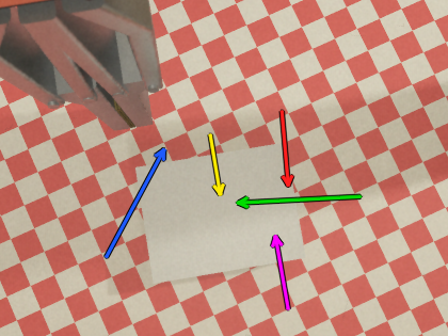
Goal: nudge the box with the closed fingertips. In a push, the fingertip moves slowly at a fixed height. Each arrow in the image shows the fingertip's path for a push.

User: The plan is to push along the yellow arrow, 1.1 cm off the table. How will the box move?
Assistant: It slides along with almost no turn.
